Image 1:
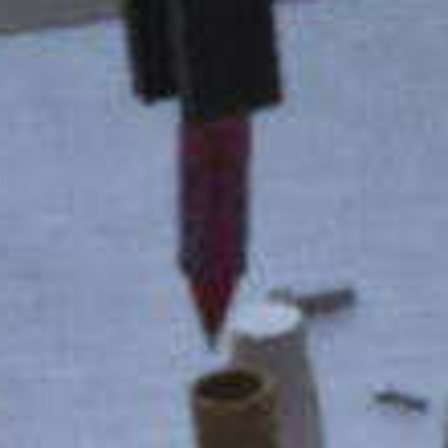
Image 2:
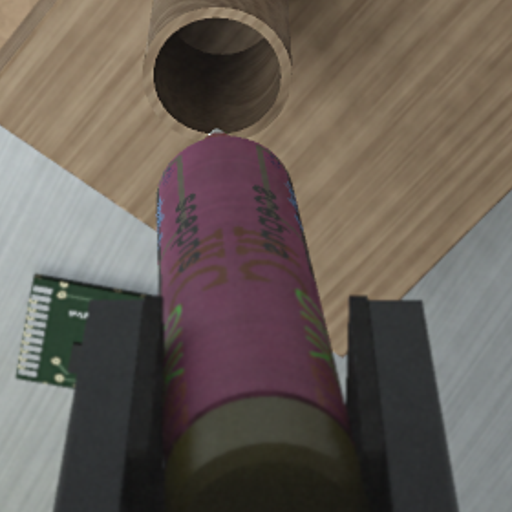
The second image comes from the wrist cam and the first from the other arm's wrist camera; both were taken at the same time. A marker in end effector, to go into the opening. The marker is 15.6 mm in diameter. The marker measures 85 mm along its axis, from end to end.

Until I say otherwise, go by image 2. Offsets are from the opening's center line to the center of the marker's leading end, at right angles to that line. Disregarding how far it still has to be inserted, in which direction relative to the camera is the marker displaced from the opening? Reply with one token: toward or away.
away
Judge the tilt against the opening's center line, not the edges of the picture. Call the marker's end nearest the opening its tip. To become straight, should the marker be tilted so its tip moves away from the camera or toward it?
It should be tilted so its tip moves toward the camera.
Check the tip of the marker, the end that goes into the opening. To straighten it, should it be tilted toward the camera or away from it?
Toward the camera
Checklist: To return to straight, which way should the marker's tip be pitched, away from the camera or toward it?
The tip should be pitched 6.1° toward the camera.
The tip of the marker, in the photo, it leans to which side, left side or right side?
left
